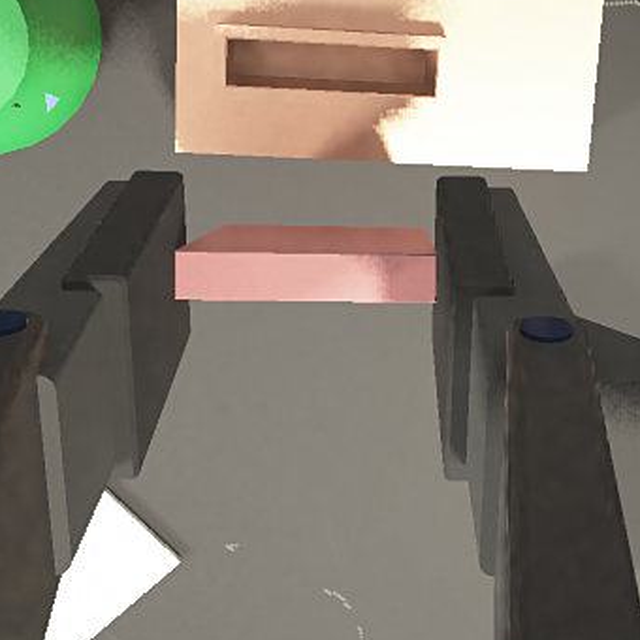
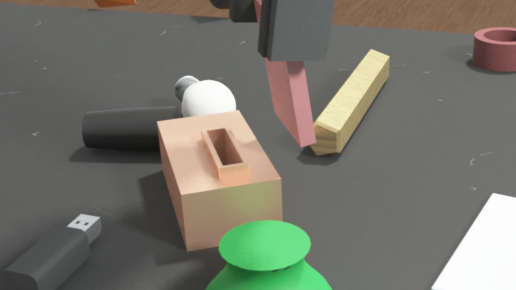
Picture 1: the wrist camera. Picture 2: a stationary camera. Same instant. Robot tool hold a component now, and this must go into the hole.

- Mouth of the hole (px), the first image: [332, 67]
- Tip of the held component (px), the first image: [324, 244]
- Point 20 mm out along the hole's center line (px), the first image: [334, 80]
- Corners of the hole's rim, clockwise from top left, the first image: [226, 38], [437, 50], [434, 96], [225, 85]
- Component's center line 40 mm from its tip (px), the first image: [310, 270]
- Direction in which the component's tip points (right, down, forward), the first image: [-0.04, -0.10, 0.99]
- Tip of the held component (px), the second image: [294, 127]
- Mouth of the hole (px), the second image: [223, 145]
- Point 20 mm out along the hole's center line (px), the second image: [220, 94]
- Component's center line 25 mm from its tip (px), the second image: [284, 66]
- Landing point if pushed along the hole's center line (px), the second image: [294, 134]
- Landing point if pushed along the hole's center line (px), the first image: [324, 239]

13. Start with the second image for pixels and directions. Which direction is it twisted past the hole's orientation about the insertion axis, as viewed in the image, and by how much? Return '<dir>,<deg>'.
counterclockwise,2

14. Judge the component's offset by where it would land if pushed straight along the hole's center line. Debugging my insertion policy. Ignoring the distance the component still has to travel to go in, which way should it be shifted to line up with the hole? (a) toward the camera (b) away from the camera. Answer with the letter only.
a

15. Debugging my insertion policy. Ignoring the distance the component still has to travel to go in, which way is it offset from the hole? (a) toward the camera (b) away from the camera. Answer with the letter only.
b

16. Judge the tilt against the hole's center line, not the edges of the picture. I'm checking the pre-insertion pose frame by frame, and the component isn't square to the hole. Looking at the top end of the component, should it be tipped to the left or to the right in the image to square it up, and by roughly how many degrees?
To the right, about 7°

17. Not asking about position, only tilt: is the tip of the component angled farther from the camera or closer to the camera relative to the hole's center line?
Farther
